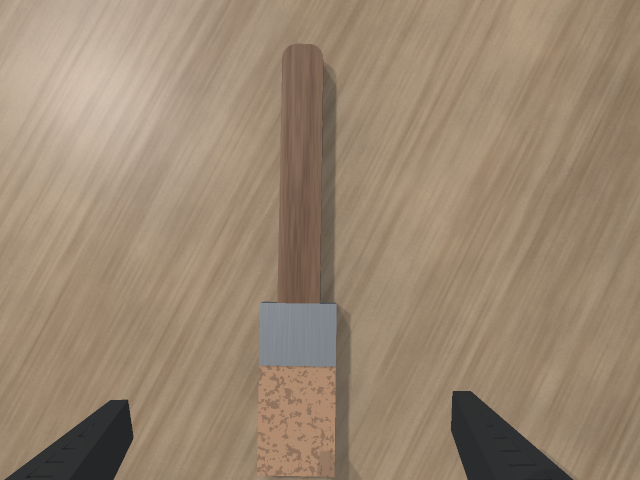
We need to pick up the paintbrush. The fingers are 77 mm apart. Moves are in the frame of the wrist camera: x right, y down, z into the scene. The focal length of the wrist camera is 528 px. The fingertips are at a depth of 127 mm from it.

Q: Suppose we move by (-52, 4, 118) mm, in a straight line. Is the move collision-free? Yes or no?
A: No
